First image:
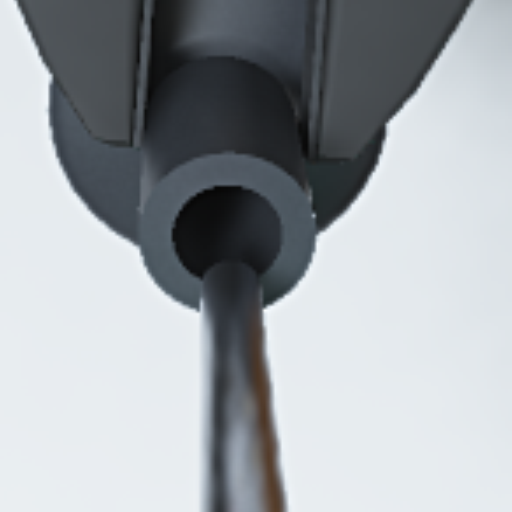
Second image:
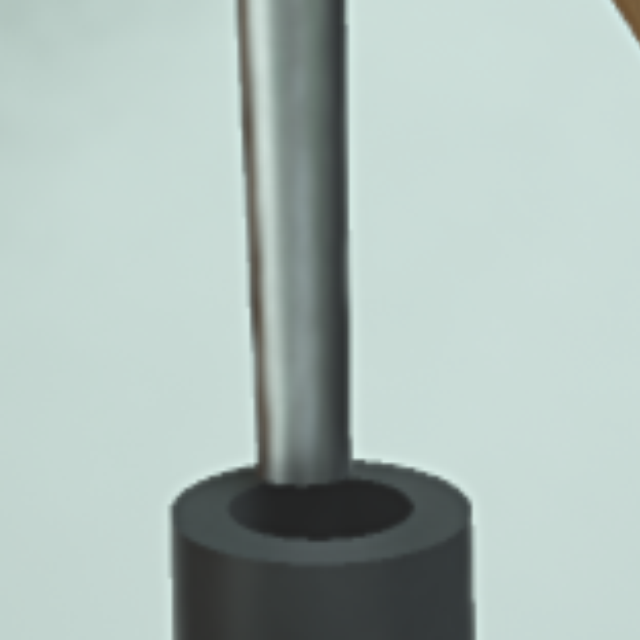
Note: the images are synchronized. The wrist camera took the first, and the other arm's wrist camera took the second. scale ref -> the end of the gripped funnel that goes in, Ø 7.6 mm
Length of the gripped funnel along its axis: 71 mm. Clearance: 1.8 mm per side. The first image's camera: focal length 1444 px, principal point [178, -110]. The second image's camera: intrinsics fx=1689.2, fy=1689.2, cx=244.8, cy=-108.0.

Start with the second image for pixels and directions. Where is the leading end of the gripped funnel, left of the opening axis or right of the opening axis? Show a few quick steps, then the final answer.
Tip at [304, 472], opening at [320, 506]
Gap along the axis ≈ 0.3 mm
Pushed straight in, it lands at [304, 477]
Its miss has a component of 15.2 px left
Scale that way ≈ 16.13 px/mm
Offset = 15.2 / 16.13 = 0.9 mm
Answer: Left
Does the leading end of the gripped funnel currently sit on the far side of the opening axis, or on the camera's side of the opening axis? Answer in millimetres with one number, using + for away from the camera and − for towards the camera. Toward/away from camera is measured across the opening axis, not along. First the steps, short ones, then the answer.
The second image: tip at [304, 472], opening at [320, 506]
The first image: tip at [230, 286], opening at [227, 235]
Let g be the gap along the axis, d the offset away from the second image's camera, and s the offset to the right in the second image
s ≈ -0.9 mm
In the second image it looks 2.1 mm out along the axis: 0.95 g + 0.33 d = 2.1
In the first image it looks 5.0 mm out along the axis: 0.47 g + 0.87 d - 0.15 s = 5.0
Solving: g = 0.3 mm, d = 5.4 mm
Answer: 5.4
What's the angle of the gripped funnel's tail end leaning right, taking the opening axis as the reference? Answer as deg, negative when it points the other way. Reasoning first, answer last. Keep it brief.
Tip at [304, 472]
20 mm back along its center line: [295, 155]
If it were straight, that would be at [296, 157]
The difference has a component of 0.8 px left
At about 15.58 px/mm, that's 0.8 / 15.58 = 0.1 mm
Its tail end leans asin(0.1 / 20) = 0° that way
Answer: 0
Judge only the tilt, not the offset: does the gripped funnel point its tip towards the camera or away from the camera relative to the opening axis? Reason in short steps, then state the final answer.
Tip at [304, 472]
20 mm back along its center line: [295, 155]
If it were straight, that would be at [296, 157]
The difference has a component of 2.5 px away from the camera
At about 2.18 px/mm, that's 2.5 / 2.18 = 1.1 mm
Its tail end leans asin(1.1 / 20) = 3° that way, so its tip points towards the camera
Answer: Towards
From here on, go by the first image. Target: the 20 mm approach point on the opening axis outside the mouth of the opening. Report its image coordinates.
[234, 344]
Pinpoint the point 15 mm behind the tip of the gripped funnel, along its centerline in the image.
[235, 378]
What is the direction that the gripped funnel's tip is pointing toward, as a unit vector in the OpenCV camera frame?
[0.00, -0.30, 0.95]
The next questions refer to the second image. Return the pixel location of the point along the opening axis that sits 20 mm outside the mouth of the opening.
[311, 174]
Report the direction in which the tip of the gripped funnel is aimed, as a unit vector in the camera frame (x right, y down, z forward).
[0.03, 1.00, -0.07]
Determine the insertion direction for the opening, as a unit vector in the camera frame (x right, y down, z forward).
[0.03, 1.00, -0.02]
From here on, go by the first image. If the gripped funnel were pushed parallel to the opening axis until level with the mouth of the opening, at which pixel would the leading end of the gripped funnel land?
[230, 285]
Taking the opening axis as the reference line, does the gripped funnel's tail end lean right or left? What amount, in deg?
0°
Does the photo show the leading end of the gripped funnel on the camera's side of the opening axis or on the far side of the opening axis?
Far side
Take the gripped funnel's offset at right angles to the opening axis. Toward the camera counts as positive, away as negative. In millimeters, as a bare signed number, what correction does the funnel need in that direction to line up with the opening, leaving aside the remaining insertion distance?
5.5
